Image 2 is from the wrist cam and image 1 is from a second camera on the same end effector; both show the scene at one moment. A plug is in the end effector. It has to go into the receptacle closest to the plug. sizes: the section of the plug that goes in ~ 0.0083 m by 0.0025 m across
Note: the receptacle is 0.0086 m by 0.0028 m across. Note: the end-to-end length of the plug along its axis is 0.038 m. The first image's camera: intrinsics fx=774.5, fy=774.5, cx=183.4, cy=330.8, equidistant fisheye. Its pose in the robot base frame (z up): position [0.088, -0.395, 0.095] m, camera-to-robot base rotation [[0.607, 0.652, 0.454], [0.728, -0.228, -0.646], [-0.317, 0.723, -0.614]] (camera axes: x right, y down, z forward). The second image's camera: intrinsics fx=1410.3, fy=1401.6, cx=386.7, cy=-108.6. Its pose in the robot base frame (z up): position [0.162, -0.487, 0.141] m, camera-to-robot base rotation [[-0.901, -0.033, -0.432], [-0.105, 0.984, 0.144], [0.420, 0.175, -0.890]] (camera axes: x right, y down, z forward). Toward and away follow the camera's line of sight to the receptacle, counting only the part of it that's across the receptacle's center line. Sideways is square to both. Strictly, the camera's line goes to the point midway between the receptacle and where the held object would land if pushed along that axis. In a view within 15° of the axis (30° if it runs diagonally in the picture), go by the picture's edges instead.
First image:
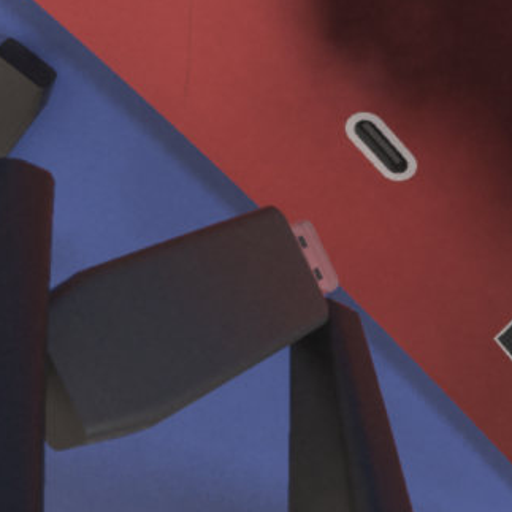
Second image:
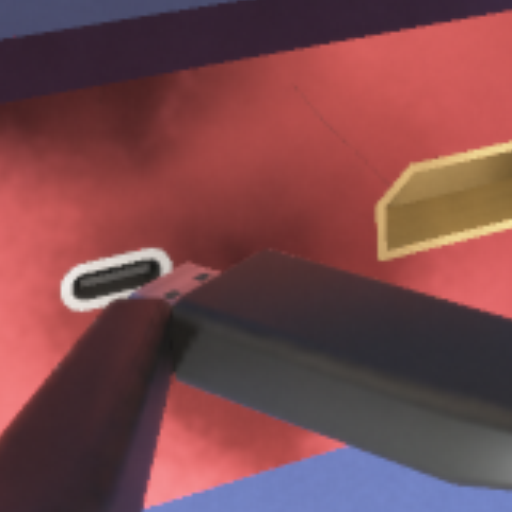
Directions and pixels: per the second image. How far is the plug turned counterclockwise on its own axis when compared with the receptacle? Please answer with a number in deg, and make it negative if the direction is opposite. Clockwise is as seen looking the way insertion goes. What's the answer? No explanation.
-2
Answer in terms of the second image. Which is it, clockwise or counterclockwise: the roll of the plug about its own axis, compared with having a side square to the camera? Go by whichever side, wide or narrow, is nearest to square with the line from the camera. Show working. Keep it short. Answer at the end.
Across its tip, its midline runs from [157, 276] to [159, 304]
Square to the camera, that would run from [163, 275] to [153, 305]
So it's rolled about 34° counterclockwise
Answer: counterclockwise
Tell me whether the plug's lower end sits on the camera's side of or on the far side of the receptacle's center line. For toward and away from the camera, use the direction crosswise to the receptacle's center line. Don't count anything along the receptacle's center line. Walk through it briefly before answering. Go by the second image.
The second image: tip at [158, 290], receptacle at [117, 279]
The first image: tip at [317, 254], receptacle at [381, 147]
Let g be the gap along the axis, d the offset away from the second image's camera, and s the offset to the right in the second image
s ≈ 2.5 mm
In the second image it looks 2.6 mm out along the axis: 0.49 g + 0.87 d - 0.02 s = 2.6
In the first image it looks 12.8 mm out along the axis: 0.57 g - 0.79 d - 0.23 s = 12.8
Solving: g = 15.5 mm, d = -5.7 mm
Answer: camera's side
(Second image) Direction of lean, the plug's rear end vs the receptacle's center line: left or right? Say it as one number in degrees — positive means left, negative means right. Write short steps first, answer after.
Tip at [158, 290]
30 mm back along its center line: [468, 392]
If it were straight, that would be at [287, 490]
The difference has a component of 213.5 px right
At about 15.15 px/mm, that's 213.5 / 15.15 = 14.1 mm
Its rear end leans asin(14.1 / 30) = 28° that way, so its tip points left
Answer: -28
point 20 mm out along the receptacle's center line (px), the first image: [354, 259]
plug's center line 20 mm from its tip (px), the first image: [200, 309]
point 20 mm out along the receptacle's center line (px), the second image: [178, 382]
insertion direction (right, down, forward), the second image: [-0.42, -0.17, 0.89]
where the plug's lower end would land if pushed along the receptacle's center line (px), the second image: [111, 218]
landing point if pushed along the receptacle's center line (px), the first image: [342, 170]
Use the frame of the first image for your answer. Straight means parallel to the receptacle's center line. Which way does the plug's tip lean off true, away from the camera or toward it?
Away
